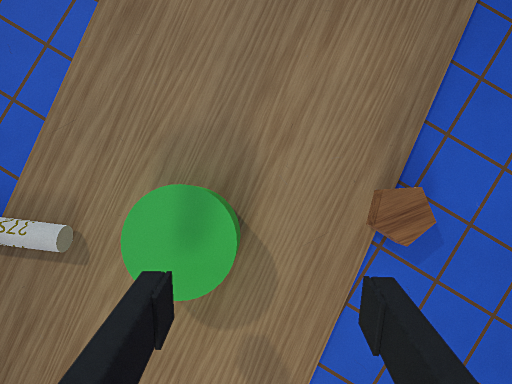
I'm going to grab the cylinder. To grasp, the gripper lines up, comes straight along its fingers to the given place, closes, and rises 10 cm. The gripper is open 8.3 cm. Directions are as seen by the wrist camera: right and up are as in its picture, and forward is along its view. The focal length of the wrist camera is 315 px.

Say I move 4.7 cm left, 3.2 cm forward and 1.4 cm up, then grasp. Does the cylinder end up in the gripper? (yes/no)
yes

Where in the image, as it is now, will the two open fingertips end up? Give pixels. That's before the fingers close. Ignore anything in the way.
[102, 250] and [254, 254]

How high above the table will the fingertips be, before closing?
2.2 cm
